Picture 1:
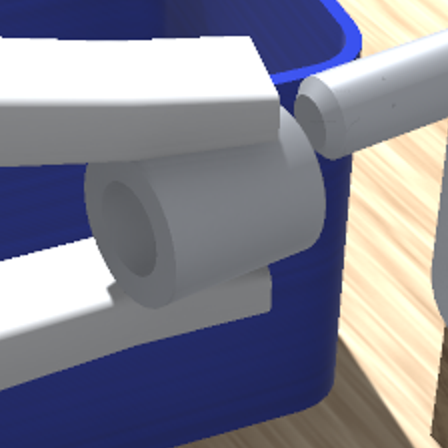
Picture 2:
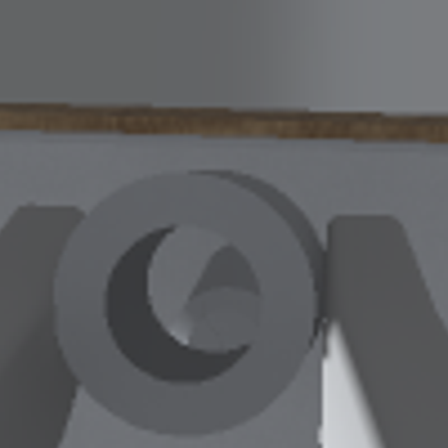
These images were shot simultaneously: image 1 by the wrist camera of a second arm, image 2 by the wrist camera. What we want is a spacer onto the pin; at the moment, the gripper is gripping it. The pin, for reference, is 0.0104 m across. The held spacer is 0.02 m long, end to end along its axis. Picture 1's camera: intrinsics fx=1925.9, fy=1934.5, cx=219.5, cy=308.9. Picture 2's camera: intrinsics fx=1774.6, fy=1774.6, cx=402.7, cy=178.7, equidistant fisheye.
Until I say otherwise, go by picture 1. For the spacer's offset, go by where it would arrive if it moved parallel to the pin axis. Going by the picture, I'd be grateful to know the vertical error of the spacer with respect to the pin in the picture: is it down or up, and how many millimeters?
Down, 4.3 mm
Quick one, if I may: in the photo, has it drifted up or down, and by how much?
Down, 4.3 mm
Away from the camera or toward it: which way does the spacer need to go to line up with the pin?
away
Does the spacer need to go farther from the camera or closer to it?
Farther from the camera, by 5.5 mm.
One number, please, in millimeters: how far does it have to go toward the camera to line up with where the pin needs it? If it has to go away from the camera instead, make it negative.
-5.5 mm
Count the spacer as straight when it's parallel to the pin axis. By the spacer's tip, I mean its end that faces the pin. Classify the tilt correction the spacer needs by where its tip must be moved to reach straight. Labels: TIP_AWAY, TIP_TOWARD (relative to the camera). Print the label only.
TIP_TOWARD
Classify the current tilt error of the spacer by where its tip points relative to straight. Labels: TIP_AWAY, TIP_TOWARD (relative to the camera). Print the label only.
TIP_AWAY
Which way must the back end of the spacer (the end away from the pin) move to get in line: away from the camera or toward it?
Away from the camera
